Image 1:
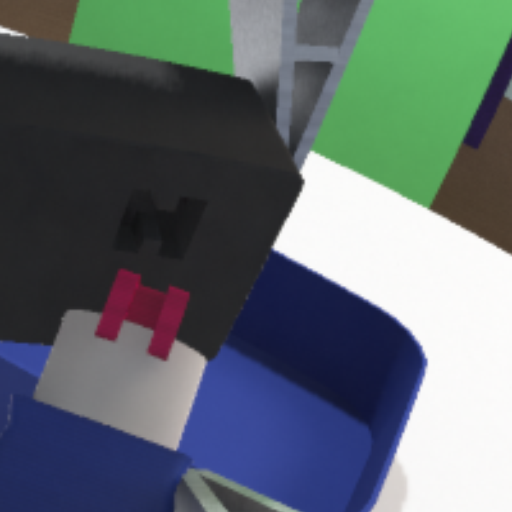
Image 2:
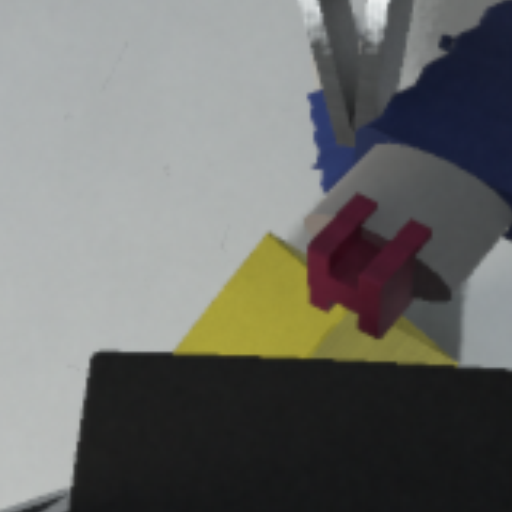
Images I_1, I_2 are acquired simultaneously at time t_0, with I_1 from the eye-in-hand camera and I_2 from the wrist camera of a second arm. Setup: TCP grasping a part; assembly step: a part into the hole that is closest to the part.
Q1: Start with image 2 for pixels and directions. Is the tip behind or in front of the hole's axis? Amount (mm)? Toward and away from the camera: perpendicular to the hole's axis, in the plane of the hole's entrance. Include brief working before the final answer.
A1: Image 2: tip at (342, 295), hole at (299, 385)
Image 1: tip at (151, 295), hole at (159, 225)
Let g be the gap along the axis, d the offset away from image 2's camera, and s the offset to the right in image 2
s ≈ 2.9 mm
In image 2 it looks 9.3 mm out along the axis: 0.98 g - 0.19 d = 9.3
In image 1 it looks 8.1 mm out along the axis: 0.64 g + 0.75 d - 0.13 s = 8.1
Solving: g = 10.0 mm, d = 2.7 mm
Answer: Behind, 2.7 mm

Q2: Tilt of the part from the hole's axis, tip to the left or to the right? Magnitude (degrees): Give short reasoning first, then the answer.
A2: Tip at (342, 295)
30 mm back along its center line: (494, 128)
If it were straight, that would be at (383, 31)
The difference has a component of 129.3 px to the right
At about 9.13 px/mm, that's 129.3 / 9.13 = 14.2 mm
Its rear end leans asin(14.2 / 30) = 28° that way, so its tip points to the left
Answer: Left, 28 degrees

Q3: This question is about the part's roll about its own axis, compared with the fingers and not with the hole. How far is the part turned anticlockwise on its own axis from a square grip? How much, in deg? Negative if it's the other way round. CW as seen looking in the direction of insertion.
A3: +3

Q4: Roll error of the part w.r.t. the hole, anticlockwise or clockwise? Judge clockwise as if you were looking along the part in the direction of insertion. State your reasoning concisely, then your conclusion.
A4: Across its tip, its midline runs from (307, 277) to (378, 314)
Matched to the hole, that would run from (308, 282) to (378, 309)
So it's rolled about 10° anticlockwise
Answer: Anticlockwise

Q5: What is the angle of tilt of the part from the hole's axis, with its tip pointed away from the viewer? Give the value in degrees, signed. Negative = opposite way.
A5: -20

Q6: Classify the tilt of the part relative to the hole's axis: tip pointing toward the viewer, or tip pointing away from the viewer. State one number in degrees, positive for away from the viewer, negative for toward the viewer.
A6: -20
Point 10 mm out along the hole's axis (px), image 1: (173, 276)
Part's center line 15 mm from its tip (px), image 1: (111, 403)
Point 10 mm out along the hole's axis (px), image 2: (314, 284)
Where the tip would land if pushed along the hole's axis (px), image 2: (329, 394)
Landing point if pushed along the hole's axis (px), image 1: (138, 244)
